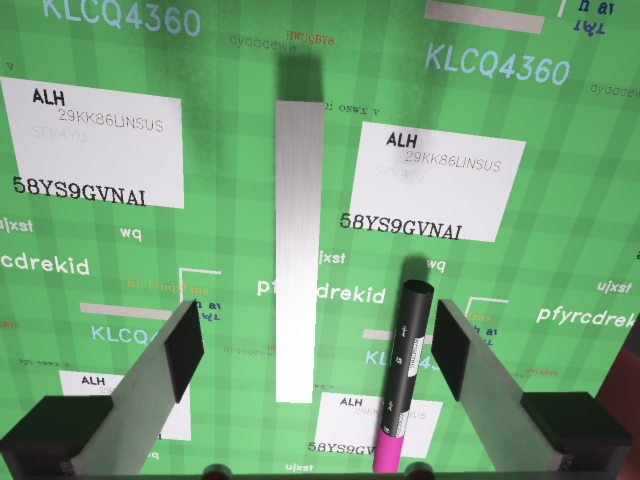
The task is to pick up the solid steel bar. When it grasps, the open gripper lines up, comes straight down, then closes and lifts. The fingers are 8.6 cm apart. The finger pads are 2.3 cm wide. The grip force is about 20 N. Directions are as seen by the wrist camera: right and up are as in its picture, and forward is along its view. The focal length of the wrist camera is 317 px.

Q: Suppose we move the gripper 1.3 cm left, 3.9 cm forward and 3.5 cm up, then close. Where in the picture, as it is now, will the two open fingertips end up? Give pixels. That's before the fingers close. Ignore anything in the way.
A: (203, 234) and (378, 233)

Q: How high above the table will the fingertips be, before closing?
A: 1.1 cm

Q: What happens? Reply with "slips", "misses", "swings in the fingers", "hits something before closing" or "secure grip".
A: secure grip

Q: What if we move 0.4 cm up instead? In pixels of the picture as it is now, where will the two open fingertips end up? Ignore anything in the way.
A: (200, 316) and (434, 314)
